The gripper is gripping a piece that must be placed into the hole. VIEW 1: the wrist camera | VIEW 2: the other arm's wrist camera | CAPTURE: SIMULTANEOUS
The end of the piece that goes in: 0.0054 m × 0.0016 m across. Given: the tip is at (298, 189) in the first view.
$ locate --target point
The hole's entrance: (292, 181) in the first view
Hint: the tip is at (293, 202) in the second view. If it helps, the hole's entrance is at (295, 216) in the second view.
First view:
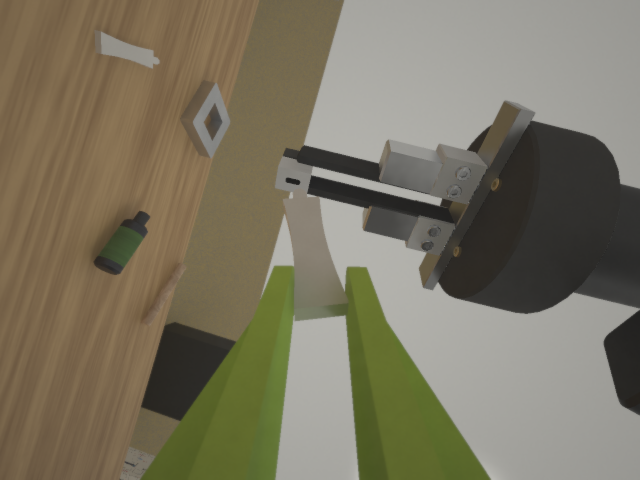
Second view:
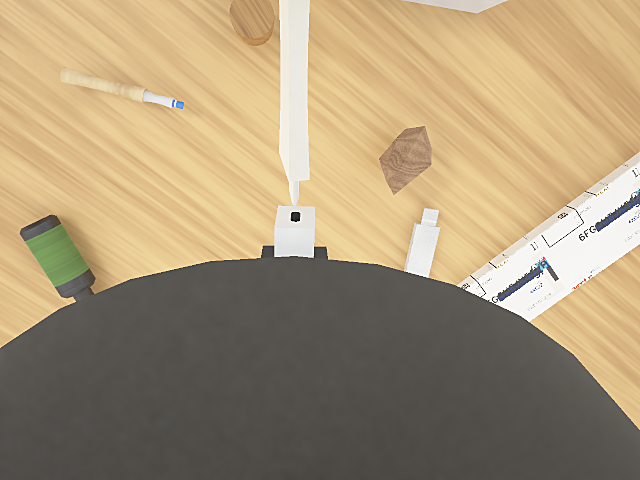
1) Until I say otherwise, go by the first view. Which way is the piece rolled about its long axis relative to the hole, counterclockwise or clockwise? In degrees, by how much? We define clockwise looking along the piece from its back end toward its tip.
Counterclockwise, 13°
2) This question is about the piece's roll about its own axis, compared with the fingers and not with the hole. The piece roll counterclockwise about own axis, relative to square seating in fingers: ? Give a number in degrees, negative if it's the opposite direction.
0
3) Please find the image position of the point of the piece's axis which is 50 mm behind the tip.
(315, 279)
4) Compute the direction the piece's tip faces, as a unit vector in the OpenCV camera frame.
[-0.14, -0.61, 0.78]
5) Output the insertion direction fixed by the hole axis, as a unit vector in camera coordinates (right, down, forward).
[0.05, -0.58, 0.81]
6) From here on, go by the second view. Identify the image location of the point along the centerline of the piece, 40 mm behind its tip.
(293, 30)
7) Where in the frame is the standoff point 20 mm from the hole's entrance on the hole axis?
(296, 139)
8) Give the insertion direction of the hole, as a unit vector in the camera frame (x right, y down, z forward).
[-0.03, 0.89, 0.46]
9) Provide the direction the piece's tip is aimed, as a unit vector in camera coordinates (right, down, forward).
[-0.02, 0.78, 0.63]
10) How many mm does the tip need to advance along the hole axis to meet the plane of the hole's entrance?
5.2 mm
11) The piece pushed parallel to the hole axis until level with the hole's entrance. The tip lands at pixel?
(293, 221)
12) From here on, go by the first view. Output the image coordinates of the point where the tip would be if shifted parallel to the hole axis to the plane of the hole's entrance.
(300, 183)
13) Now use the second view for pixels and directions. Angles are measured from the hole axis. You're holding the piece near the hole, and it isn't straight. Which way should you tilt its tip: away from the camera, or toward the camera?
toward
